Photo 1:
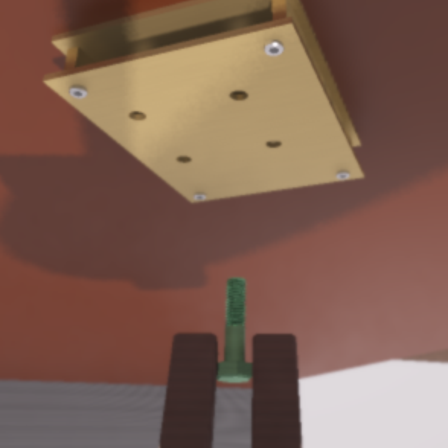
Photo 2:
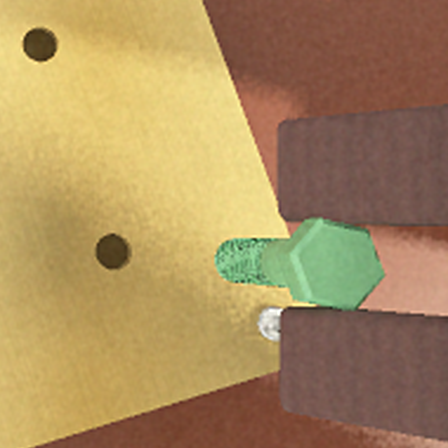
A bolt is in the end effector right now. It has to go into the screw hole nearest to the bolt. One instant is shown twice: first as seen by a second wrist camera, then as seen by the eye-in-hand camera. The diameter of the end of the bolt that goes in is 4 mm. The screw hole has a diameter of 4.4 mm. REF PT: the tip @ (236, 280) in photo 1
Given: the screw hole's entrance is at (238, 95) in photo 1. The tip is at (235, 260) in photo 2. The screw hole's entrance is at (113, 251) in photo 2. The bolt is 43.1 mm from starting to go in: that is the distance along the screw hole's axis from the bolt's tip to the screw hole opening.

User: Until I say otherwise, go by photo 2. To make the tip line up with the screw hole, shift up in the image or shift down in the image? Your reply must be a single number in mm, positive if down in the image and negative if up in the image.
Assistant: 0
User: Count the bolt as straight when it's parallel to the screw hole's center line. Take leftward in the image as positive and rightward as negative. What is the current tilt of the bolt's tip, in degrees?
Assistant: 4°
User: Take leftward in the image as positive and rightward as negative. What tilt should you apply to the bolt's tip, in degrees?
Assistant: -4°
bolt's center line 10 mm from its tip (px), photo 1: (235, 332)
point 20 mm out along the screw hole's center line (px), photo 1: (238, 173)
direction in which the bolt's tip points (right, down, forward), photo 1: [0.00, -0.84, 0.54]
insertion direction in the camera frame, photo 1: [-0.01, -0.88, 0.48]
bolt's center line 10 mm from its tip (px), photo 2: (287, 262)
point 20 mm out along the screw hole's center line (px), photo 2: (160, 255)
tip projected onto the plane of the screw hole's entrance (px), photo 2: (113, 250)
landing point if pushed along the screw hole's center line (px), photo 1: (238, 95)
